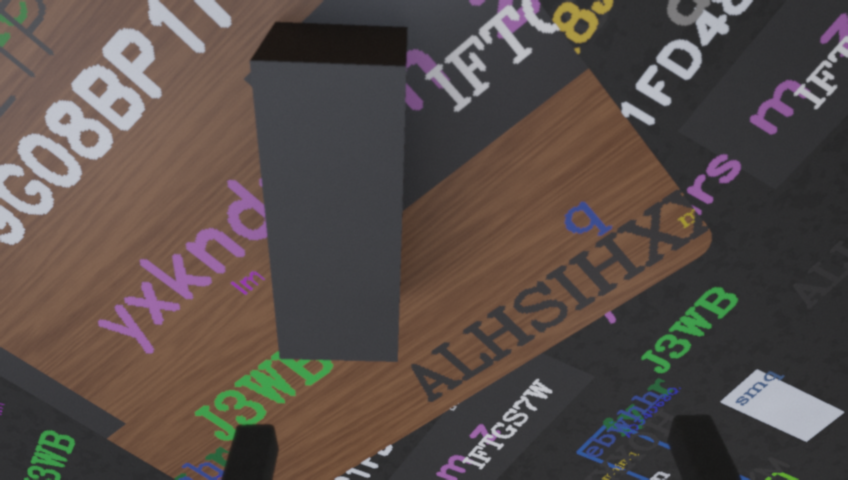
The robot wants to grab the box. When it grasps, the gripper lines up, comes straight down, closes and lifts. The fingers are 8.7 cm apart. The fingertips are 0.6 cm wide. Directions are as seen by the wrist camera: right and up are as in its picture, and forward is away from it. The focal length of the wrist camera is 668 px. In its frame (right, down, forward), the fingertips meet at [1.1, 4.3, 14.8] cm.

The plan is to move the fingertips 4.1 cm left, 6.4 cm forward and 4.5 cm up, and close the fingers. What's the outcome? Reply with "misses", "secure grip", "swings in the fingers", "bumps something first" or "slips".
misses
